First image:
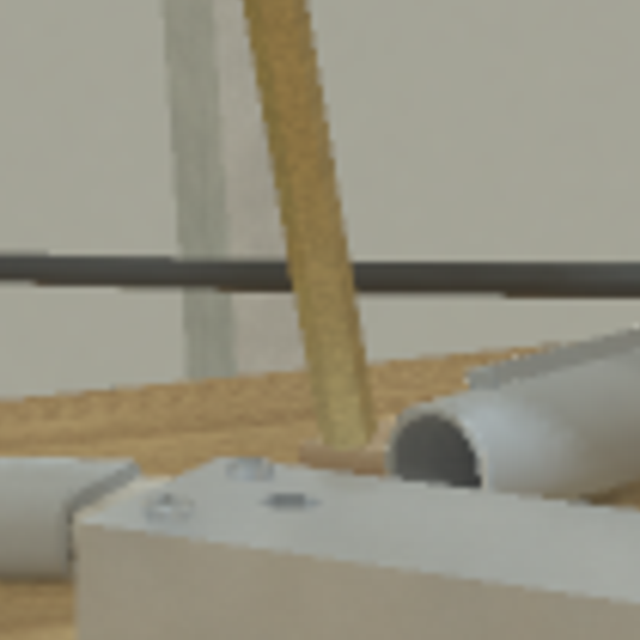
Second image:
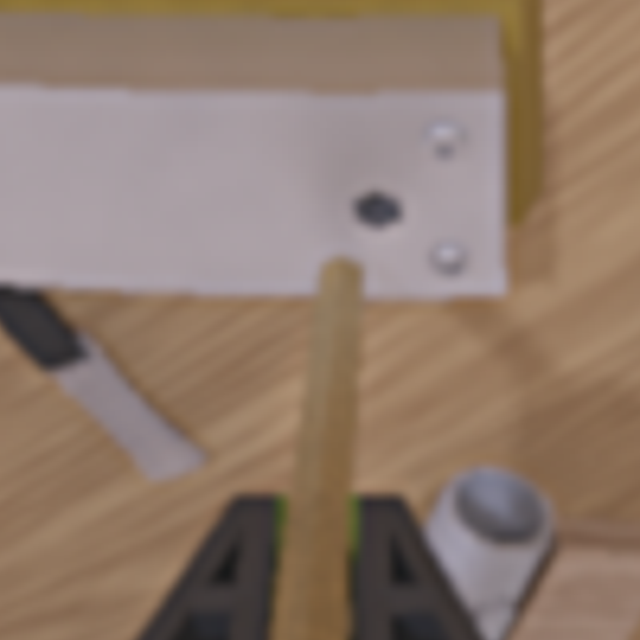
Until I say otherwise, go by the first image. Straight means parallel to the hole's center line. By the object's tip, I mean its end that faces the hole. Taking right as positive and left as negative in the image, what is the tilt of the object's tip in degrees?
10°

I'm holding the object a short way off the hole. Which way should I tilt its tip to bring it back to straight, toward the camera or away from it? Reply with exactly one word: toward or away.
toward

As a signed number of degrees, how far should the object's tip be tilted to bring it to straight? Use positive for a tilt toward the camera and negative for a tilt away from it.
+17°

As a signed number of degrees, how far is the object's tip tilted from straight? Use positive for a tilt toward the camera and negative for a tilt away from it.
-17°

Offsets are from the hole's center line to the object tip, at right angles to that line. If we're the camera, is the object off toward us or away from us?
away from us

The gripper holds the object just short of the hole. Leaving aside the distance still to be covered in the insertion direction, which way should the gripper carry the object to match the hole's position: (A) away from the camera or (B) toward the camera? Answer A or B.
B

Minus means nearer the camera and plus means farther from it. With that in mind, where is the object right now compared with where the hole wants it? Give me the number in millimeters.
+3 mm

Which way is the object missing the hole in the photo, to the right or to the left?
It's missing it to the right.

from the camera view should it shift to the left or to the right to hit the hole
to the left
